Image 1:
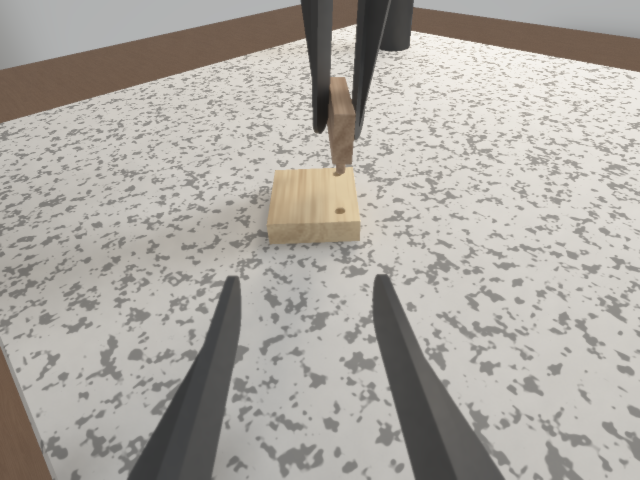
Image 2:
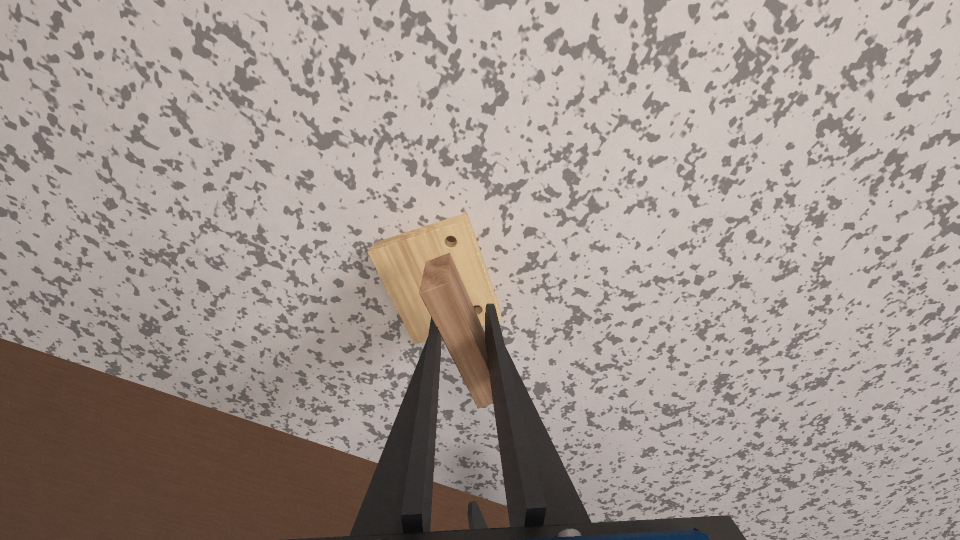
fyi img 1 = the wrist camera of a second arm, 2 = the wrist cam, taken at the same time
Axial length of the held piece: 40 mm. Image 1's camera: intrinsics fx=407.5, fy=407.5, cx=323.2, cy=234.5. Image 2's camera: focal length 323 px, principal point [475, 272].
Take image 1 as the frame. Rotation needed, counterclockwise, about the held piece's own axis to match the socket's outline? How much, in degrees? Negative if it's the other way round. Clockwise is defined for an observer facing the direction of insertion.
-2
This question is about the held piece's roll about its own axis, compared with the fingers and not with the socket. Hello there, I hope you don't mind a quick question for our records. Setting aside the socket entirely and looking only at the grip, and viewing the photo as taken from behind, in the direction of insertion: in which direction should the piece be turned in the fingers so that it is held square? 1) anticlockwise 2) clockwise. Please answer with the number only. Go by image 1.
2
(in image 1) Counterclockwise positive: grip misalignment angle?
+22°
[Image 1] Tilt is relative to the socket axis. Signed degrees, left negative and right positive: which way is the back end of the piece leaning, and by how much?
+3°
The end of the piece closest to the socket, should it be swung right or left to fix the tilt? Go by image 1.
It should be swung right.
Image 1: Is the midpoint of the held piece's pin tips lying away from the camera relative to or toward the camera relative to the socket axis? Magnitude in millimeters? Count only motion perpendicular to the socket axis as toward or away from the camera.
Away, 0.3 mm
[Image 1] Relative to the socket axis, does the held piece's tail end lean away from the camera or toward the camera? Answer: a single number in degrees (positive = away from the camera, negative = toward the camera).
0
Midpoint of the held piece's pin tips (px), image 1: [337, 154]
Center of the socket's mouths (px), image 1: [338, 191]
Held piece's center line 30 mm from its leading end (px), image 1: [339, 109]
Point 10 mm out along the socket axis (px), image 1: [338, 178]
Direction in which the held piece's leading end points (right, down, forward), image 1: [-0.02, 0.78, 0.63]
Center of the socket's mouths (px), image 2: [464, 277]
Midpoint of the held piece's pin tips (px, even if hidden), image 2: [462, 302]
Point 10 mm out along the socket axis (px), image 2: [463, 285]
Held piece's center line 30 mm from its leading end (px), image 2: [464, 337]
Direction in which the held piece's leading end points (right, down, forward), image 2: [-0.06, -0.41, 0.91]
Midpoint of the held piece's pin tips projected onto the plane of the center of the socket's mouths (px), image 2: [464, 277]
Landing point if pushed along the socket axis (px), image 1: [338, 190]
